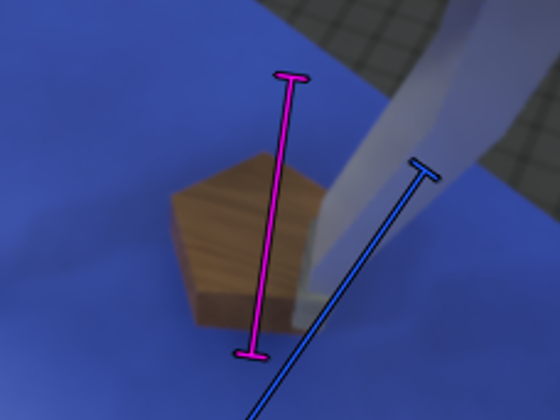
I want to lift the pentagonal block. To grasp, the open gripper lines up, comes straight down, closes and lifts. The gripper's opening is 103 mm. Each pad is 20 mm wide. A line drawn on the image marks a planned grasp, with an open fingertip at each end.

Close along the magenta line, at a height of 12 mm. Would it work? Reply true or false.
true
